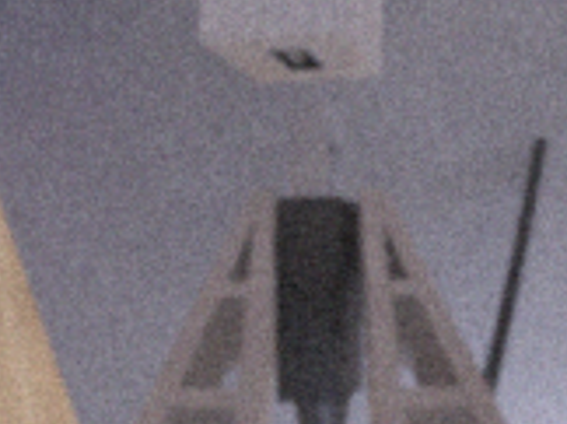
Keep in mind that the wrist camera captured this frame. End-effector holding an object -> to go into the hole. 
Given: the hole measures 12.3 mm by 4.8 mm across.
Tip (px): (319, 110)
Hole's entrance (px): (298, 60)
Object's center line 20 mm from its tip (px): (320, 262)
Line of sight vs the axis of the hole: 77.4°
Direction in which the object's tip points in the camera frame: [-0.01, -1.00, 0.03]
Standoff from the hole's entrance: 6.7 mm
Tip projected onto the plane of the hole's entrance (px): (318, 59)
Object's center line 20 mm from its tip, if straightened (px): (320, 262)

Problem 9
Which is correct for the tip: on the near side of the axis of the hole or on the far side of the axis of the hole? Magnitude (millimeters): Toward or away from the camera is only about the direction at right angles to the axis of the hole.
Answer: 0.1 mm to the near side

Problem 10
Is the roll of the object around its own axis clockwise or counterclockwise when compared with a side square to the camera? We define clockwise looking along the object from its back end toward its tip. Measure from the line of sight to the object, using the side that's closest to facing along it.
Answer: Counterclockwise

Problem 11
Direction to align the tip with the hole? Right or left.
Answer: Left

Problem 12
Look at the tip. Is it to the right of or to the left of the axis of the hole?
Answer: Right
